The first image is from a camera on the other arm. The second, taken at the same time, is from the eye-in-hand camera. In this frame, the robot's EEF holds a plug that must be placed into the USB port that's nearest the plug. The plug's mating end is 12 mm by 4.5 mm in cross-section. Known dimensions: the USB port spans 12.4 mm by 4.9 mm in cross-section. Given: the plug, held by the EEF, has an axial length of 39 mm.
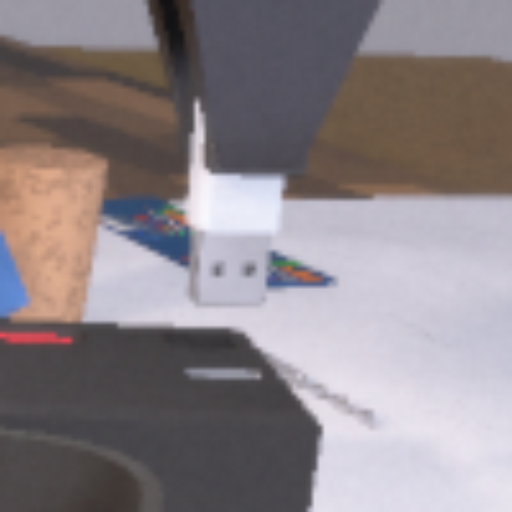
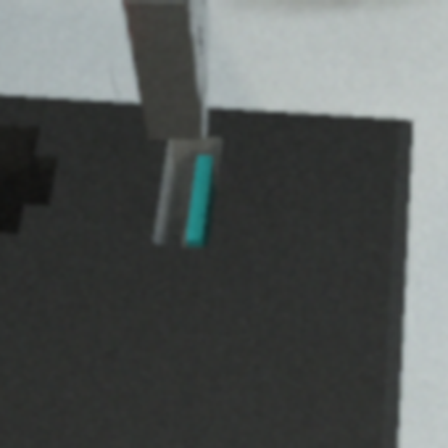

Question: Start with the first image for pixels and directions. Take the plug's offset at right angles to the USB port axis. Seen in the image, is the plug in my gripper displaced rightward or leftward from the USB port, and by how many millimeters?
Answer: Leftward, 1.1 mm

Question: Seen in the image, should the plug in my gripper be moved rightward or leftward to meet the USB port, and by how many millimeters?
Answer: Rightward, 1.1 mm

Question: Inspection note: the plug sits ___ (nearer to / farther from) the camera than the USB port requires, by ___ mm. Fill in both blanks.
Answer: Nearer to, 1.0 mm

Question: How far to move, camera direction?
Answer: 1.0 mm away from the camera.

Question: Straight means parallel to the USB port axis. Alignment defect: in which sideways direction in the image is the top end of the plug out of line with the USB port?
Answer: Left

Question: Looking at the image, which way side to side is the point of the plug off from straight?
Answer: Right

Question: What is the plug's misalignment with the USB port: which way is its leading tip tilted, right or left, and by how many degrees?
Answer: Right, 2 degrees
